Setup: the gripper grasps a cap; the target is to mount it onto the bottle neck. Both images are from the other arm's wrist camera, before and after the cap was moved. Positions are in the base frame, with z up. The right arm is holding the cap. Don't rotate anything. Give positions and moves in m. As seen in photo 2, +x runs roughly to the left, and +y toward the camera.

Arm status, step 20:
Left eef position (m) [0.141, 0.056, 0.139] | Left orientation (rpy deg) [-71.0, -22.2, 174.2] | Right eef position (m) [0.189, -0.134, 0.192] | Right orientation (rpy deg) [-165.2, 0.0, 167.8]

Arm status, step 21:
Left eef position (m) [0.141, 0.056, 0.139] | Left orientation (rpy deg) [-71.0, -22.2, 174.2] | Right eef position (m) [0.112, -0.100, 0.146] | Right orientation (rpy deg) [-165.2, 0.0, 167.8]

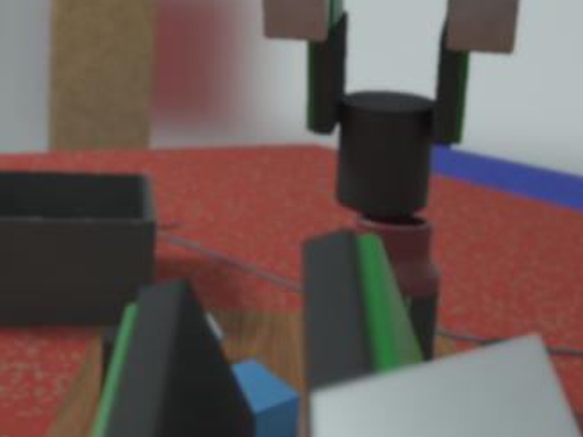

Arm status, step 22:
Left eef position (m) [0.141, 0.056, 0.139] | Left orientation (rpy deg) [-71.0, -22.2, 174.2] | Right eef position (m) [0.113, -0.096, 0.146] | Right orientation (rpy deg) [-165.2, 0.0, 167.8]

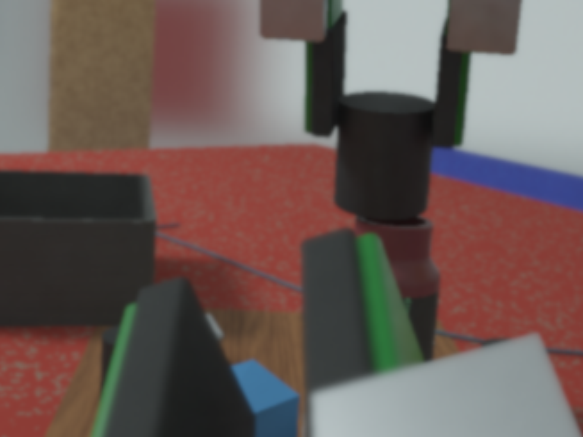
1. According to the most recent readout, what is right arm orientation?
[-165.2, 0.0, 167.8]

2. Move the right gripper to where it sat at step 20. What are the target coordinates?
[0.189, -0.134, 0.192]
